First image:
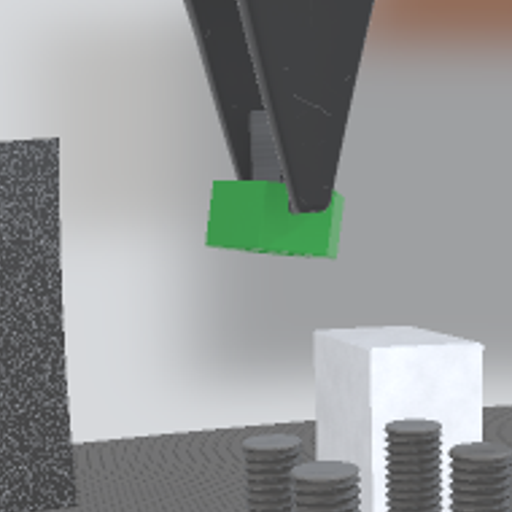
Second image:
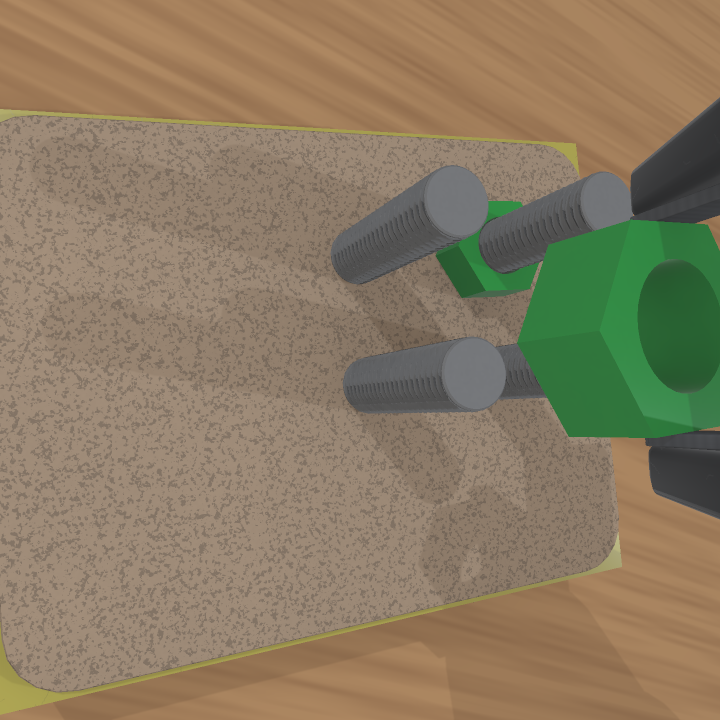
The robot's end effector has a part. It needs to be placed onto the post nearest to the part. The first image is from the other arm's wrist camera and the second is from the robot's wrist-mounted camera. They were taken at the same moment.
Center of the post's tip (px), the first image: (324, 468)
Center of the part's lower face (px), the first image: (272, 252)
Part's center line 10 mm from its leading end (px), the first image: (280, 190)
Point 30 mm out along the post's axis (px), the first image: (320, 284)
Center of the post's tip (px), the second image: (475, 373)
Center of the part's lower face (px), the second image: (594, 338)
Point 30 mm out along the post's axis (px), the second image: (615, 358)
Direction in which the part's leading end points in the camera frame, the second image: [-0.50, 0.08, 0.86]
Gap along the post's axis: 35.3 mm
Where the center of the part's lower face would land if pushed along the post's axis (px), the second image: (432, 362)
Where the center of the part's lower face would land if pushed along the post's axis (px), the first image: (278, 470)
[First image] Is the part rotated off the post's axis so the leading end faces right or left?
Left
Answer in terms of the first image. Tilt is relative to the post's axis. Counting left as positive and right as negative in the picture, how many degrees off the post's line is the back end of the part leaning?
-7°
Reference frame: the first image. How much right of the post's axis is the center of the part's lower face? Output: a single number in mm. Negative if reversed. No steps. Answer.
-7.6
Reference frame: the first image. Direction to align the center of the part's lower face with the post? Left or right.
Right
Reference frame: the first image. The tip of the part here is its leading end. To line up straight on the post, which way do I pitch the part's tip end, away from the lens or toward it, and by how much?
Away from the lens, 3°
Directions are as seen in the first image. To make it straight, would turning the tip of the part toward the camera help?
No
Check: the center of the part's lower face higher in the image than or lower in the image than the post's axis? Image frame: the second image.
Higher
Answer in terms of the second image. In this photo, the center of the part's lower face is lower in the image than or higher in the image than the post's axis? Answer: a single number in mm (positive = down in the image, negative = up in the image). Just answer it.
-2.5
